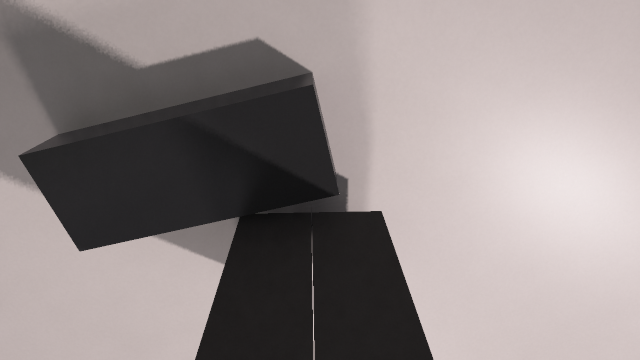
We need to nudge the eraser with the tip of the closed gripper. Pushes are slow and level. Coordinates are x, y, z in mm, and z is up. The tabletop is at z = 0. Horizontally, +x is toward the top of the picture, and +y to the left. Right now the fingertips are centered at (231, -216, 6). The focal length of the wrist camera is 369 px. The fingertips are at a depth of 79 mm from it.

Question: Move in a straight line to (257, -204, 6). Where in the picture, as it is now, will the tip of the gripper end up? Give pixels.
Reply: (245, 137)

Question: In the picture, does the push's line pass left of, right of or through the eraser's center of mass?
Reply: Right of it

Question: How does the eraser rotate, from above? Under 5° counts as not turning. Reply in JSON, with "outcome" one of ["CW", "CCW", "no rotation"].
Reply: {"outcome": "CCW"}
